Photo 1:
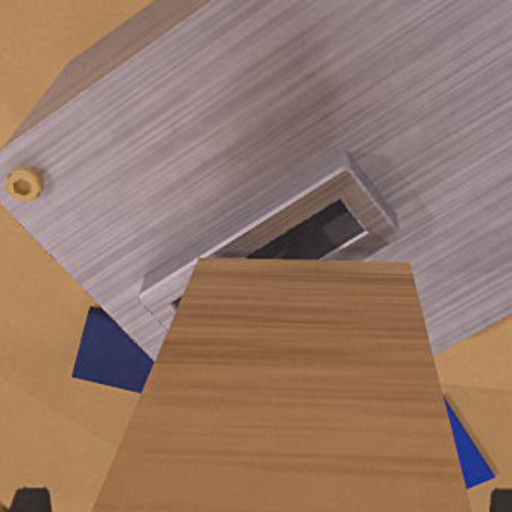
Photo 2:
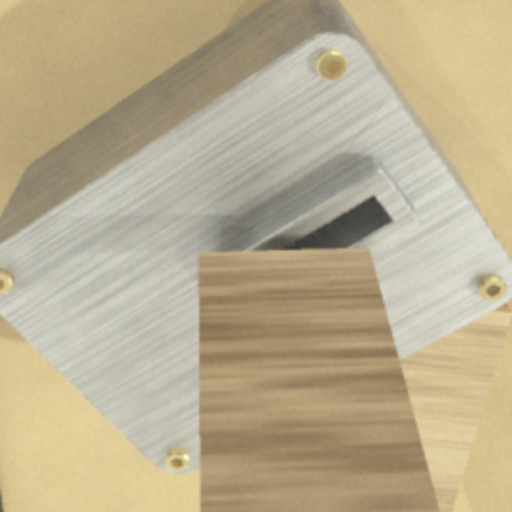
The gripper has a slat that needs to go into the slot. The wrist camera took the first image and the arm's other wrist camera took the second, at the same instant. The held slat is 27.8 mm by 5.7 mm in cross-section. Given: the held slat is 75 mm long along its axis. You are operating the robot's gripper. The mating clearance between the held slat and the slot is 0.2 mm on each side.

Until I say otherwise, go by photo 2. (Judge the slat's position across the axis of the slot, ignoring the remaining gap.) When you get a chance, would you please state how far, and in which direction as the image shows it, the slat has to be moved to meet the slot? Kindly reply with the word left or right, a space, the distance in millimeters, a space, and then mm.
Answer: right 4.9 mm
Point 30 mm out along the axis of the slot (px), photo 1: [255, 451]
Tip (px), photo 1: [303, 279]
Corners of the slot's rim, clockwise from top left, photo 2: [233, 280], [373, 196], [393, 222], [253, 304]
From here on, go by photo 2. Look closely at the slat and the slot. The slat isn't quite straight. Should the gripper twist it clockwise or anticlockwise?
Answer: anticlockwise
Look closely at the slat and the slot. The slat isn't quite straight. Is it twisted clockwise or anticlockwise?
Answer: clockwise
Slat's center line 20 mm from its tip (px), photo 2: [298, 372]
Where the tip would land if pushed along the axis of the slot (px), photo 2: [282, 252]
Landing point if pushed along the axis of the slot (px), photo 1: [303, 268]
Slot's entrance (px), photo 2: [311, 251]
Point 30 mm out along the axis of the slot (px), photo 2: [337, 392]
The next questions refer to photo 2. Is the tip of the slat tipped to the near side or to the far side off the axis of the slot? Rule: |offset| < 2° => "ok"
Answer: Near side
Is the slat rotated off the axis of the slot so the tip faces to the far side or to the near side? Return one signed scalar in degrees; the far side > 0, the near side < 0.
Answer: -13
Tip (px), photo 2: [283, 261]
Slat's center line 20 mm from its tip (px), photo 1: [297, 358]
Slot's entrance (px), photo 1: [267, 268]
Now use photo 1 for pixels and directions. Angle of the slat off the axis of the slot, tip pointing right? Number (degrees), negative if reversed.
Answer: +3
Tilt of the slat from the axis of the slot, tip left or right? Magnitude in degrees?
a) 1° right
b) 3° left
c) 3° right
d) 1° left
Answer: c
